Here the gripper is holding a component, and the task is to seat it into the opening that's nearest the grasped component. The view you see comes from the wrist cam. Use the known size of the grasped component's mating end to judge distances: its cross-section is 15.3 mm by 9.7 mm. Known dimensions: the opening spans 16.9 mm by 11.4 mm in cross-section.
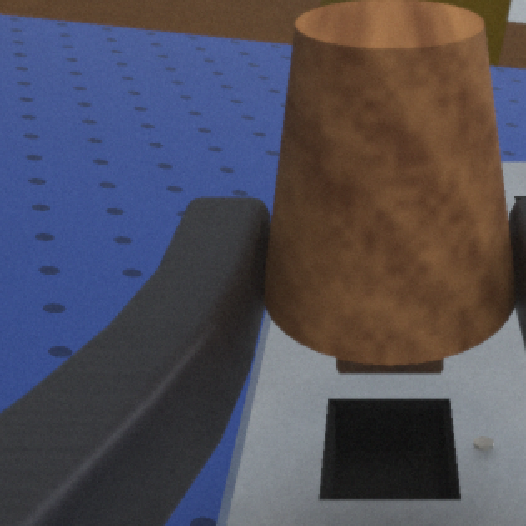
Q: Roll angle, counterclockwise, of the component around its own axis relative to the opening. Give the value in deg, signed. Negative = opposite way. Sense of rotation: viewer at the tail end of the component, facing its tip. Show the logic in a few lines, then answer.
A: Across its tip, its midline runs from (341, 337) to (437, 337)
Matched to the opening, that would run from (341, 337) to (437, 337)
So it's rolled about 0°
Answer: 0

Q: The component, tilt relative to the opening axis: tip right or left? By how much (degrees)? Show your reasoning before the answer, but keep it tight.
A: Tip at (389, 337)
30 mm back along its center line: (389, 33)
If it were straight, that would be at (389, 33)
The difference has a component of 0.0 px left
At about 10.91 px/mm, that's 0.0 / 10.91 = 0.0 mm
Its tail end leans asin(0.0 / 30) = 0° that way
Answer: 0 degrees

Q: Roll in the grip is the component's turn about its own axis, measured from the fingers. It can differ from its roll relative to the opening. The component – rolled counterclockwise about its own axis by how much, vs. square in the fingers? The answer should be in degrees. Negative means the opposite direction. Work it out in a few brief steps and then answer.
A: Across its tip, its midline runs from (341, 337) to (437, 337)
Square in the fingers, that would run from (341, 337) to (437, 337)
So it's rolled about 0°
Answer: 0

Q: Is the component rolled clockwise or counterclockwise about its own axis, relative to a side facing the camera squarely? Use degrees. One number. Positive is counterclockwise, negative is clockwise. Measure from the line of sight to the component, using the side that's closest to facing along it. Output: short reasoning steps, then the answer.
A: Across its tip, its midline runs from (341, 337) to (437, 337)
Square to the camera, that would run from (341, 337) to (437, 337)
So it's rolled about 0°
Answer: 0

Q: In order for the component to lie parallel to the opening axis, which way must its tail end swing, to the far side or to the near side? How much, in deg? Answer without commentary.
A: 0 degrees

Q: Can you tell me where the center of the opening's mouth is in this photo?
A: (389, 445)

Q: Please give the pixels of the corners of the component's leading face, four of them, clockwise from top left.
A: (344, 305), (434, 305), (440, 373), (339, 373)

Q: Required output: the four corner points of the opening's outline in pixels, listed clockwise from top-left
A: (335, 402), (443, 402), (452, 495), (327, 495)

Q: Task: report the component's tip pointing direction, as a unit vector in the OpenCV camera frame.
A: [0.00, 0.98, 0.20]

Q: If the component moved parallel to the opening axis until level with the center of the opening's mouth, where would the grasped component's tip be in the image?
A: (389, 445)
